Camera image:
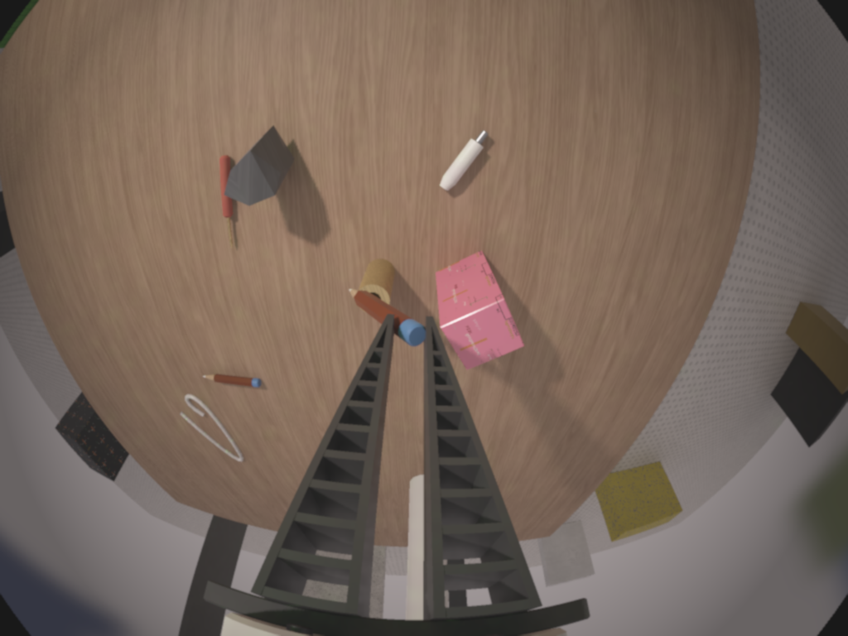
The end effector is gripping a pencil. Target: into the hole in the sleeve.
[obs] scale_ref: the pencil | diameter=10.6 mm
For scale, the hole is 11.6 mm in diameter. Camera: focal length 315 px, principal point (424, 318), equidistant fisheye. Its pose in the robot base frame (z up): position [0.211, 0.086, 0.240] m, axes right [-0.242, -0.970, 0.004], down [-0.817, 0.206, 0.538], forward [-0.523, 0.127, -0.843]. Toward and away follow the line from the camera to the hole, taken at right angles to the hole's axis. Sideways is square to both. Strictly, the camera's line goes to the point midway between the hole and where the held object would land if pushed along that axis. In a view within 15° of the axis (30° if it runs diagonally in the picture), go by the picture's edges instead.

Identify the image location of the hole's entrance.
(372, 299)
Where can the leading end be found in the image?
(349, 289)
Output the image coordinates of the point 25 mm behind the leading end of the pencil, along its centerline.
(363, 299)
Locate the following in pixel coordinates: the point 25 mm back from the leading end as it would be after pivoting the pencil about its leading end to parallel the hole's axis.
(341, 308)
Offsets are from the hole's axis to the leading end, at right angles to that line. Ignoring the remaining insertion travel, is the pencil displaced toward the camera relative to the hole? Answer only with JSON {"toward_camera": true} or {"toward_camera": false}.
{"toward_camera": true}
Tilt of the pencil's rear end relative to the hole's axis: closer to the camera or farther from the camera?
closer
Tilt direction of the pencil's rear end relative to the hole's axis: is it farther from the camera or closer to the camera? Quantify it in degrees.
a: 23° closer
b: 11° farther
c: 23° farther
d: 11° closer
a
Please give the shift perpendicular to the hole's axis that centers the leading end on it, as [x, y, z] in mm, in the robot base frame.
[-15.4, -10.3, 0.0]
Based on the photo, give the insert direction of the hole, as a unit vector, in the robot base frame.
[0.00, 0.00, -1.00]
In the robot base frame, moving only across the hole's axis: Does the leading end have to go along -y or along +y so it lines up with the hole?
-y
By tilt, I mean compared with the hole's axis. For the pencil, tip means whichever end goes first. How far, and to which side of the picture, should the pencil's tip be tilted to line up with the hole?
25° to the right
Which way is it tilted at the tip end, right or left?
left
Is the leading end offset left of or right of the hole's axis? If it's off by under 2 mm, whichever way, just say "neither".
left
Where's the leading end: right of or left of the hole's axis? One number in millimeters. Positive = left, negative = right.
17
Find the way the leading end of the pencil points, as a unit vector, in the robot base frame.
[-0.03, 0.55, -0.83]
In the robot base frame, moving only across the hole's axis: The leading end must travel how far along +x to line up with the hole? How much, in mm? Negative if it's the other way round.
-15
